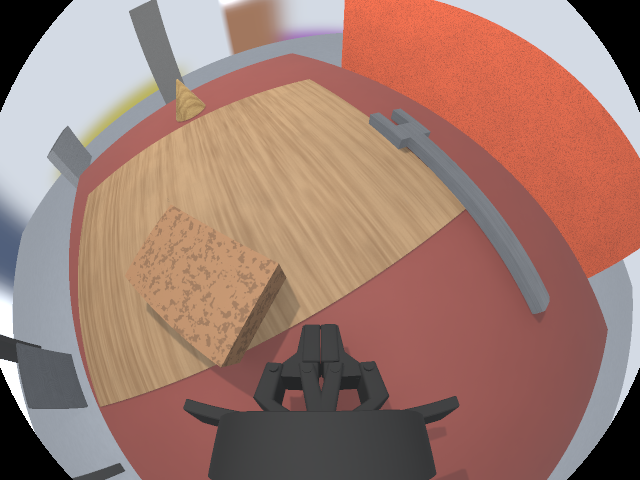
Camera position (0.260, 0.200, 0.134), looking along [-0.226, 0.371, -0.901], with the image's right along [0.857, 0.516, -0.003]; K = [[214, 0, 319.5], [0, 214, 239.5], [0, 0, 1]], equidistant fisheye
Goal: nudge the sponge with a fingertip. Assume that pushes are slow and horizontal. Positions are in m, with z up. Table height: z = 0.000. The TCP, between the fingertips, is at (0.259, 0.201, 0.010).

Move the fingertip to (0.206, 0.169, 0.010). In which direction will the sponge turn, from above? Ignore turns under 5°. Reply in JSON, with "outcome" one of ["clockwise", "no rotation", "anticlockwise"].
{"outcome": "clockwise"}
